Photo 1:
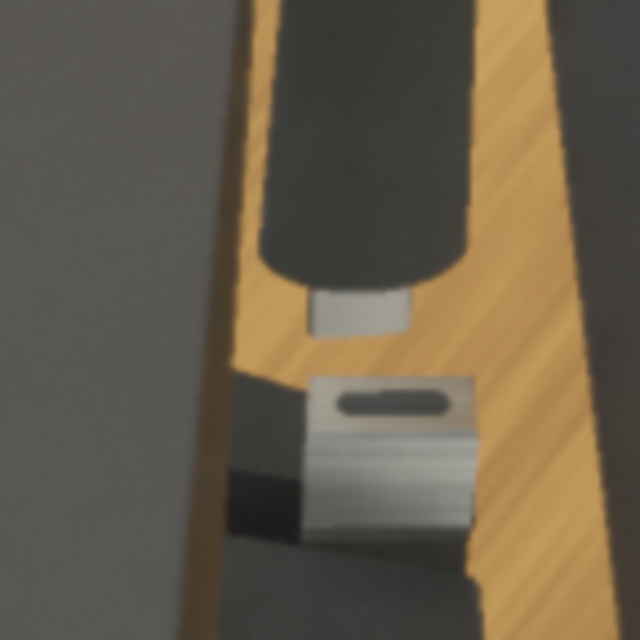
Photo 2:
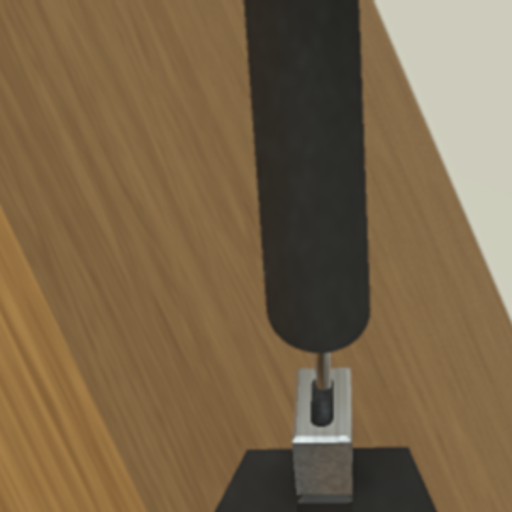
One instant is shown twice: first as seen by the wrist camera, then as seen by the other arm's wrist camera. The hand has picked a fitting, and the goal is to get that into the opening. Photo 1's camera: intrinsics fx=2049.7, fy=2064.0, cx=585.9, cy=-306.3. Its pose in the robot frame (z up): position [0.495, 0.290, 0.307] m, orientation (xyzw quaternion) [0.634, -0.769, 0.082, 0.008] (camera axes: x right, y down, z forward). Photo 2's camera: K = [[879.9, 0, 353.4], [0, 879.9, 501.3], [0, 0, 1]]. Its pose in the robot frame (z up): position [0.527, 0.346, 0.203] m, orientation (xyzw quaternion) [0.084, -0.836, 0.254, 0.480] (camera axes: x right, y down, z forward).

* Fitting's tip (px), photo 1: (358, 329)
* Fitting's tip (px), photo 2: (321, 367)
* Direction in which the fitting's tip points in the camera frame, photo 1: [-0.10, 0.91, 0.41]
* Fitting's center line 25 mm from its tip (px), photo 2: (306, 93)
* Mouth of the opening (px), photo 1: (393, 403)
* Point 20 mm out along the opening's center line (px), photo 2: (312, 219)
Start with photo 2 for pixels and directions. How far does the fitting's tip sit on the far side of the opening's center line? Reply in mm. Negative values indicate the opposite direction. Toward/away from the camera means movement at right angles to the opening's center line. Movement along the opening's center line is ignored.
-2.6
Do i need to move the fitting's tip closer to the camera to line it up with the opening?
No
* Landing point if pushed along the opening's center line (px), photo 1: (353, 406)
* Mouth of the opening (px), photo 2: (322, 401)
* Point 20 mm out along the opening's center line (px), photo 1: (411, 152)
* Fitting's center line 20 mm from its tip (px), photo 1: (374, 66)
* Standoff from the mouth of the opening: 6.4 mm
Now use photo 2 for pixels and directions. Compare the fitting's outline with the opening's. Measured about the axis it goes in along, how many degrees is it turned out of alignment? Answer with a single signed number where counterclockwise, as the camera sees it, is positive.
+5.7 degrees
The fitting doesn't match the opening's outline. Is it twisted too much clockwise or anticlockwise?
anticlockwise
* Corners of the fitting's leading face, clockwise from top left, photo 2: (311, 345), (326, 344), (332, 389), (316, 391)
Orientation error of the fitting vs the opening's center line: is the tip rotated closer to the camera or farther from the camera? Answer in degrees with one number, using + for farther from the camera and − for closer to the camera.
0.0
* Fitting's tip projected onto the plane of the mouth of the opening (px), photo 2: (324, 418)
